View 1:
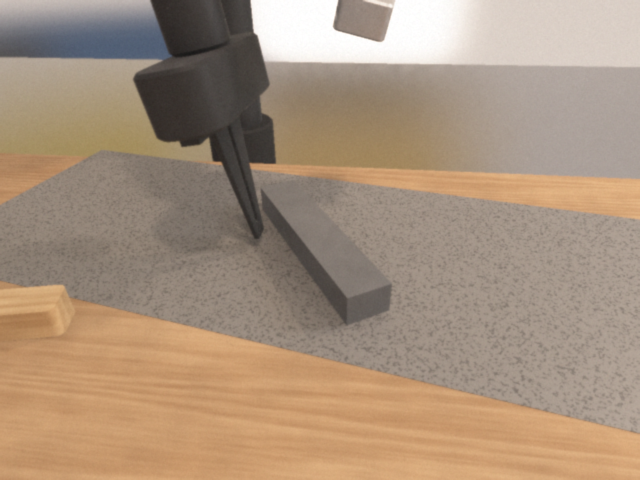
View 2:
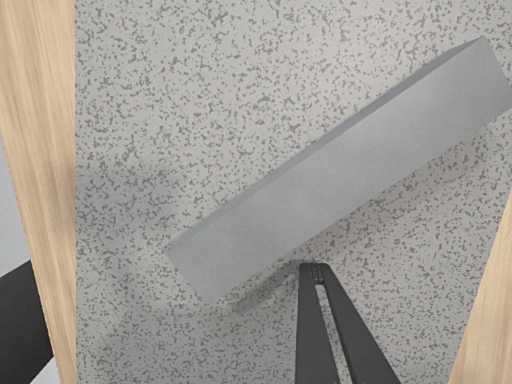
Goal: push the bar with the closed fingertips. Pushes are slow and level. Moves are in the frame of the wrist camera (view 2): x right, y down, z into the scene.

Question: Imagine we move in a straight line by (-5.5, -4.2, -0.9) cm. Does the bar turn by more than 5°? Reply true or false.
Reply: true

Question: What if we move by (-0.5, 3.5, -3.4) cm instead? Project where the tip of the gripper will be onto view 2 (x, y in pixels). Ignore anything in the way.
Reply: (316, 359)

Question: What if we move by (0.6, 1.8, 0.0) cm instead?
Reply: (324, 297)

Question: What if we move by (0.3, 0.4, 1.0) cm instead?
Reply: (314, 267)

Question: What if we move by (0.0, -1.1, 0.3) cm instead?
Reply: (312, 245)
